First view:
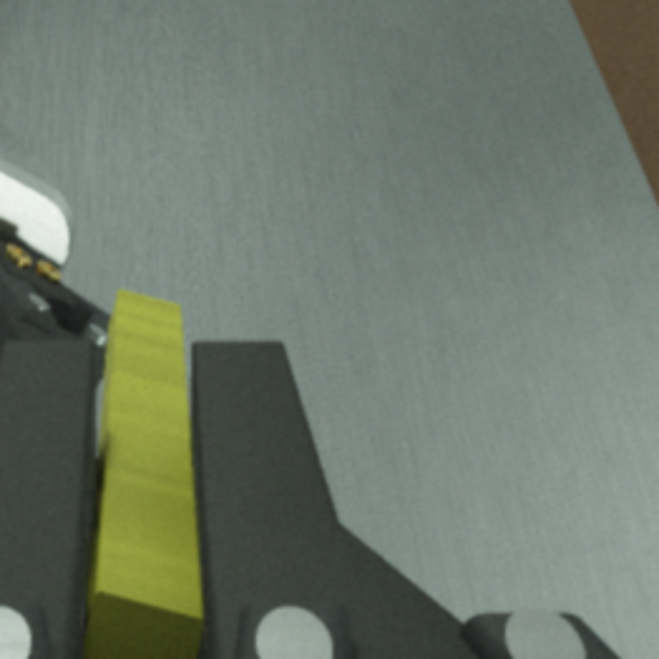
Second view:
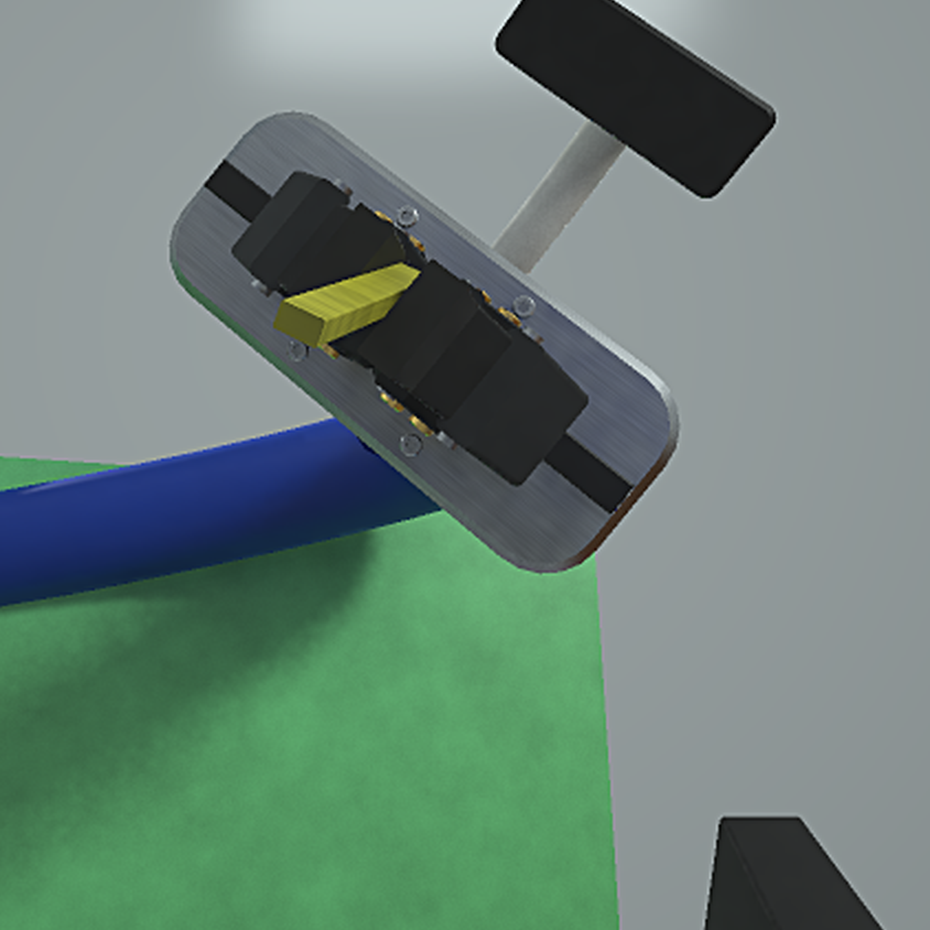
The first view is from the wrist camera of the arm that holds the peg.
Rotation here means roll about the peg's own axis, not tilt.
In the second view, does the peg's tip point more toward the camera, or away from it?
toward
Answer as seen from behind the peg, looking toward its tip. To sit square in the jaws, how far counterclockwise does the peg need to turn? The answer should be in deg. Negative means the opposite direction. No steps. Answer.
14
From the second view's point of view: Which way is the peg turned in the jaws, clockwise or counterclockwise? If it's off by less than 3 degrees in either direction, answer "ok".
counterclockwise
